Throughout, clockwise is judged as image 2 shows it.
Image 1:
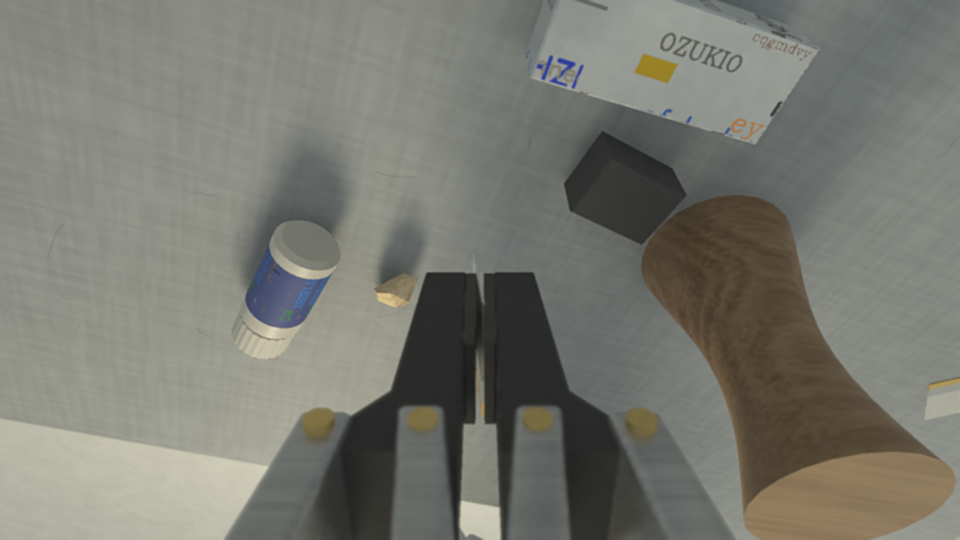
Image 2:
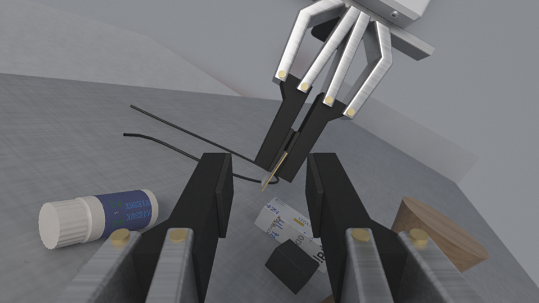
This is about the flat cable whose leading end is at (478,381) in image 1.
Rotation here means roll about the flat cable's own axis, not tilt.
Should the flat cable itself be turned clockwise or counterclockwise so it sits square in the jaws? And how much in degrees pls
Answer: counterclockwise, 5°
